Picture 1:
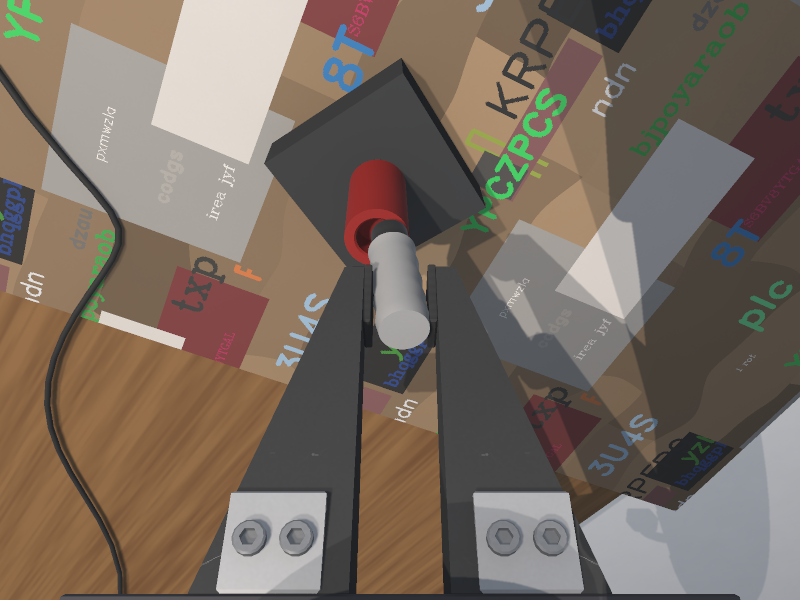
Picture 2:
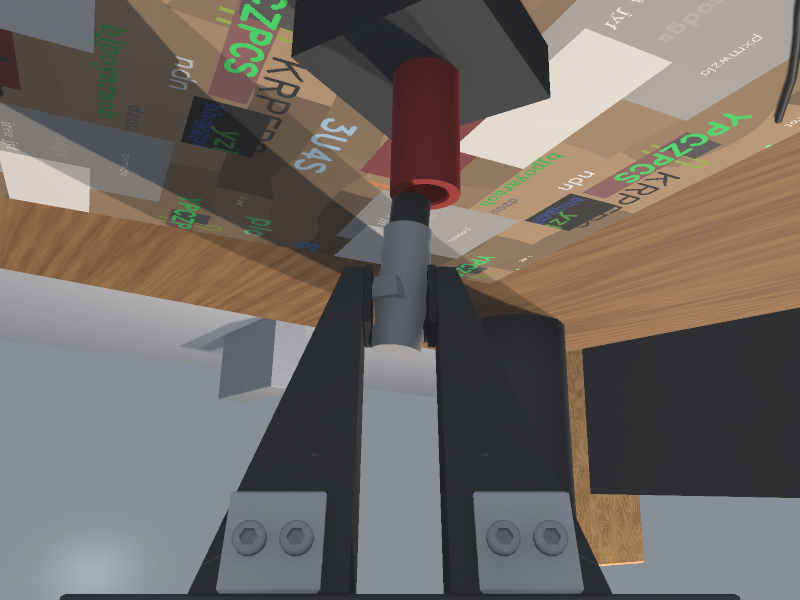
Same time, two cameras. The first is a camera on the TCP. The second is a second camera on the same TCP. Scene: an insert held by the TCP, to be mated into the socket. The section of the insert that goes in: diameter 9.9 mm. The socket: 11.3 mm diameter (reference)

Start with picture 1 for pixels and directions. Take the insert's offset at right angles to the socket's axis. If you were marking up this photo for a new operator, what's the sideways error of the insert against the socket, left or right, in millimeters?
Right, 3.4 mm
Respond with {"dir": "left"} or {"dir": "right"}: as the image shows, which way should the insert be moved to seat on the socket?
{"dir": "left"}
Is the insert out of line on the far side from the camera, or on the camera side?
On the camera side, 1.8 mm.
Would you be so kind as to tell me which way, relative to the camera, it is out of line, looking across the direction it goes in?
Toward the camera
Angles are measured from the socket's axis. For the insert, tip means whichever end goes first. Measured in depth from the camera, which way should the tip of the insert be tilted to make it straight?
Away from the camera
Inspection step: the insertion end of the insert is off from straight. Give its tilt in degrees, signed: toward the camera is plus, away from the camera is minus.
4°
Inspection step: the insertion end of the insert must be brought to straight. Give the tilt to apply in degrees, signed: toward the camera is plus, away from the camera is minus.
-4°
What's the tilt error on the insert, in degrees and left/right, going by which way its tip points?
4° left
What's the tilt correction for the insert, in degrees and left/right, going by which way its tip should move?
4° right
